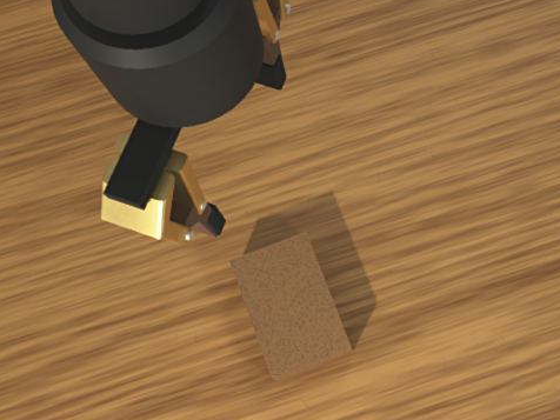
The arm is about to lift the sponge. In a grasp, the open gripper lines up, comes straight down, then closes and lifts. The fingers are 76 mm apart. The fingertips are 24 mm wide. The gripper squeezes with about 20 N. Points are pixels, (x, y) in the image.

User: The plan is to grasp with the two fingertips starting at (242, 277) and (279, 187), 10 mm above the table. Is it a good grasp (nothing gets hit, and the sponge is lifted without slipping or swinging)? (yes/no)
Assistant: no
